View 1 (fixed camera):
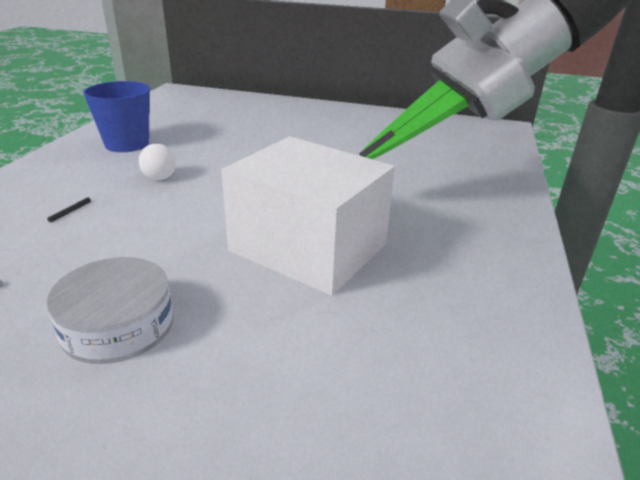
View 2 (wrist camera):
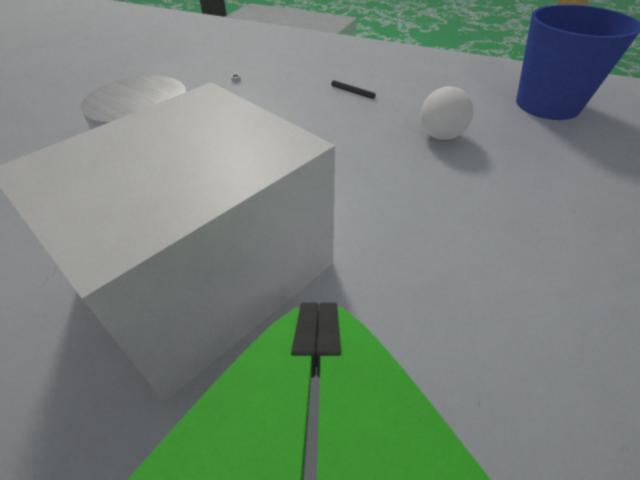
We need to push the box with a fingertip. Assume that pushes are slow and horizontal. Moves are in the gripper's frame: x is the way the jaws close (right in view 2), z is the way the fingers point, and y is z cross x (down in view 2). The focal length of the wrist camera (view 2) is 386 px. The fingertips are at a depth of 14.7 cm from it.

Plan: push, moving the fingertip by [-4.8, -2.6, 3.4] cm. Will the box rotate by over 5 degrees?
No

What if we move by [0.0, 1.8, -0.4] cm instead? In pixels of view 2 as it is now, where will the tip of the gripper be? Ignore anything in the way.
[319, 361]

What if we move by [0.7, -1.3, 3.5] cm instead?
[334, 259]

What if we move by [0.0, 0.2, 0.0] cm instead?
[318, 316]

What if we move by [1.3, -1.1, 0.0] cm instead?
[352, 283]
